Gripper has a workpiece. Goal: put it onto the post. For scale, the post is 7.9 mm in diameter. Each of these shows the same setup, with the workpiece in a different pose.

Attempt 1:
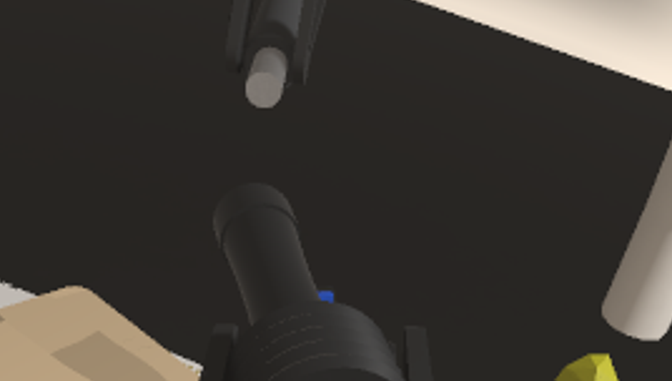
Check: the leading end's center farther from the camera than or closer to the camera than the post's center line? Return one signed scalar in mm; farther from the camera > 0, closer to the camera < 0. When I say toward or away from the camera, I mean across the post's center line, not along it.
2.8

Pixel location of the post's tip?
[263, 90]

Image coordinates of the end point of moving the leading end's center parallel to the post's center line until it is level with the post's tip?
[277, 107]

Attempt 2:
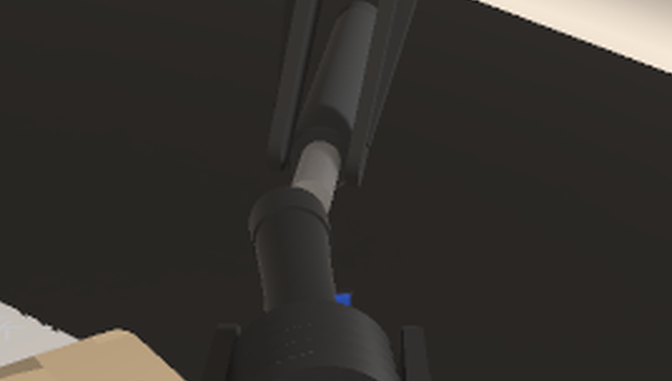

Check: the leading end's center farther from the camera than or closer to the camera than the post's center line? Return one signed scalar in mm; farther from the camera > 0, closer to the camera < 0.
-0.4

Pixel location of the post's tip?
[309, 200]

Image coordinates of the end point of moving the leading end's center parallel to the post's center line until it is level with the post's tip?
[297, 194]

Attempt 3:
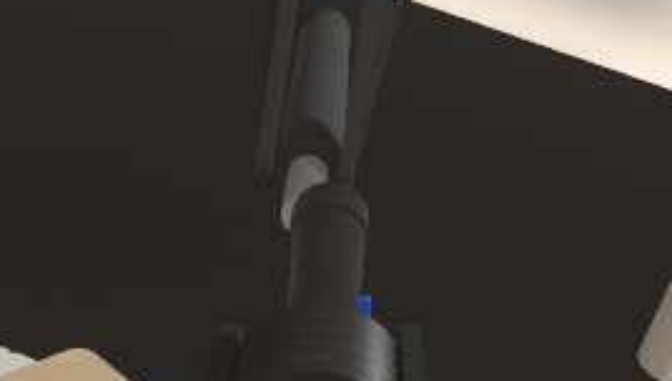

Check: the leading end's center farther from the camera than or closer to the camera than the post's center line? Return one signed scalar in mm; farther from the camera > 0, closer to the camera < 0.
-2.9

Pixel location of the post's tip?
[303, 216]

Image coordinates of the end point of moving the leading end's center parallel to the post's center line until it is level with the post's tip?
[330, 204]

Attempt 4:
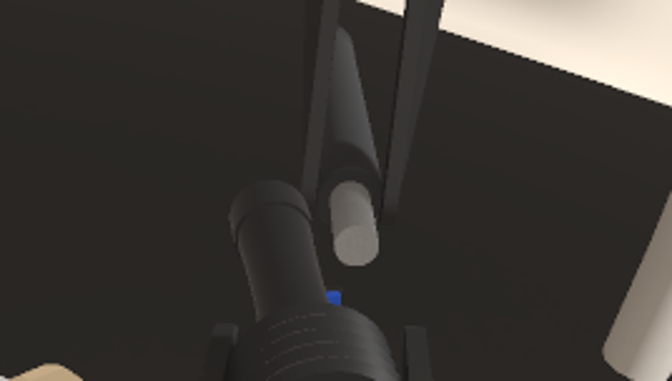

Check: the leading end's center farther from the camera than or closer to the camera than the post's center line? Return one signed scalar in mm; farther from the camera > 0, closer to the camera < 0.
-7.2

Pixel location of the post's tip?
[356, 246]

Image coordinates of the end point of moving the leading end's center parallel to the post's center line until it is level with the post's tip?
[269, 213]

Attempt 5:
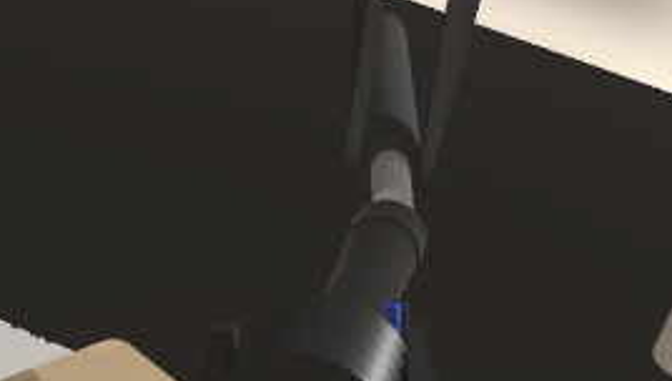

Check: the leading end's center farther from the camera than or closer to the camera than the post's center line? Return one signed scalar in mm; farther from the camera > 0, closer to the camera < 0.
-3.4

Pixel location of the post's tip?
[392, 207]

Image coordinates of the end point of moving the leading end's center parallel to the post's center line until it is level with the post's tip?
[386, 191]

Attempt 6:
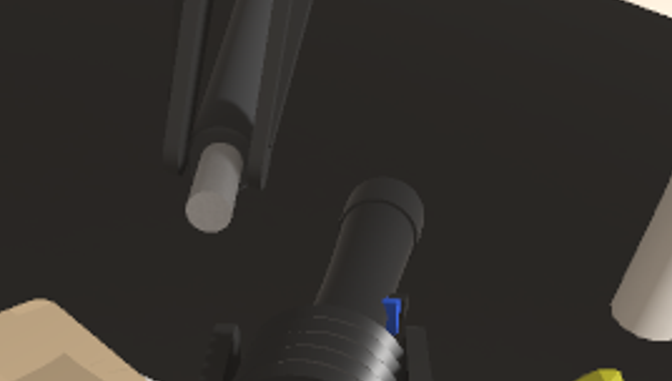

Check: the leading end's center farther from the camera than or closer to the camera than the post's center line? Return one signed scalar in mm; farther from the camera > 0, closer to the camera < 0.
-5.2

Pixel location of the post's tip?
[208, 212]

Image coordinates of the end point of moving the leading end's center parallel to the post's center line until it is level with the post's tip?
[385, 207]

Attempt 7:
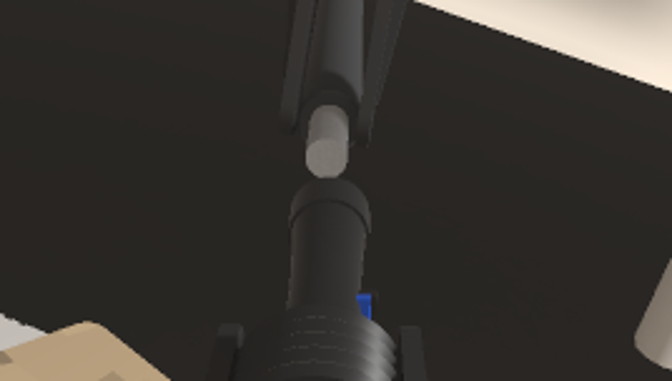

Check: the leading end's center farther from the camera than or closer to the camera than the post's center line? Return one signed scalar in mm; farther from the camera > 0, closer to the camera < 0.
1.1

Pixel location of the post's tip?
[326, 158]

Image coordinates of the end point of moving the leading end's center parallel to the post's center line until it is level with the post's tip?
[333, 165]

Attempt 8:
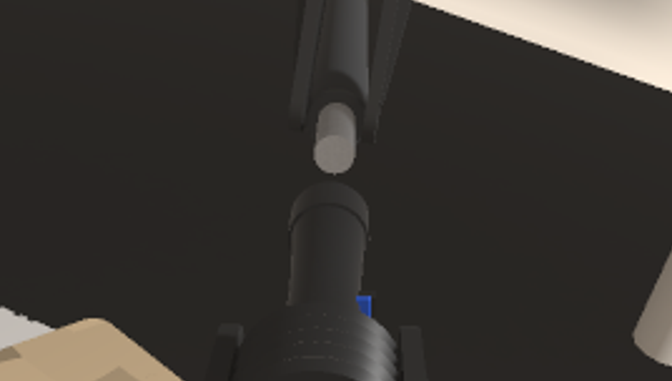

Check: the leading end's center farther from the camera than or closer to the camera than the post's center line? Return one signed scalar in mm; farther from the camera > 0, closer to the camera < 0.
0.0

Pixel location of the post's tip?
[334, 154]

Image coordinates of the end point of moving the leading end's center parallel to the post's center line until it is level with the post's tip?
[334, 154]
